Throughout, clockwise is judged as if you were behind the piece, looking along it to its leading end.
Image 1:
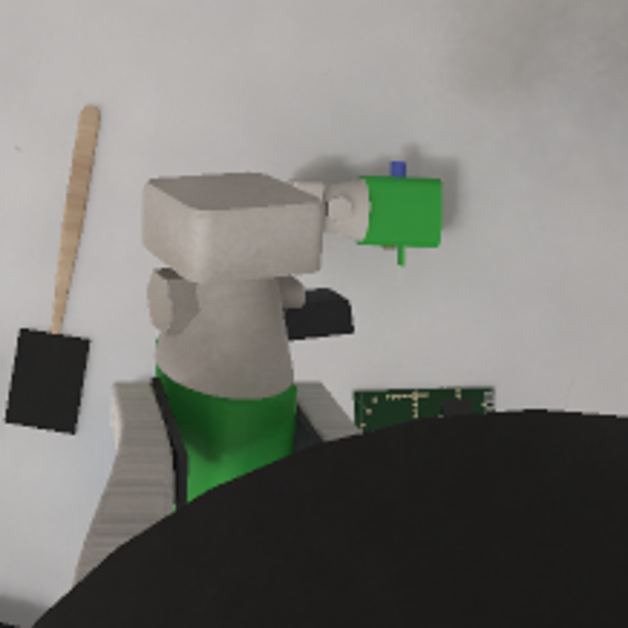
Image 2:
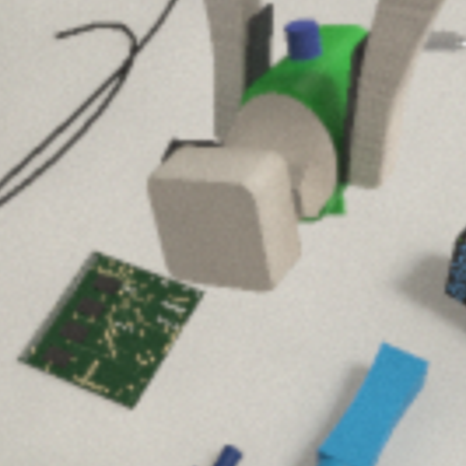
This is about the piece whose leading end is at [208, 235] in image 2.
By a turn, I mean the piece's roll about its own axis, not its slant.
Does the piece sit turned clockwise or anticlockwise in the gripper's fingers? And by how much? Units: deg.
Clockwise, 15.1°

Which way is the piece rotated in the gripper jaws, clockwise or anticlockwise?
Clockwise

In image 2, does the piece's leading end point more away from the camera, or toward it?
Toward
